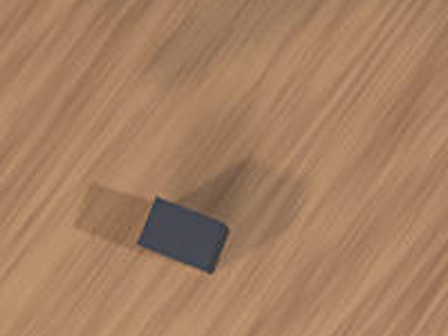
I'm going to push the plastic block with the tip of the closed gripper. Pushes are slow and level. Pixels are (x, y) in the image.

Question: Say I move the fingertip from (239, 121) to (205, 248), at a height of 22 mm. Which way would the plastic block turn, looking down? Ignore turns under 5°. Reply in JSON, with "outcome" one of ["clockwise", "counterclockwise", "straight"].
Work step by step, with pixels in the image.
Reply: In the image, it goes mostly down.
The center of mass is at (185, 237).
The push's line passes right of the center of mass.
Pushing down, right of the center of mass, turns it clockwise.
Answer: {"outcome": "clockwise"}
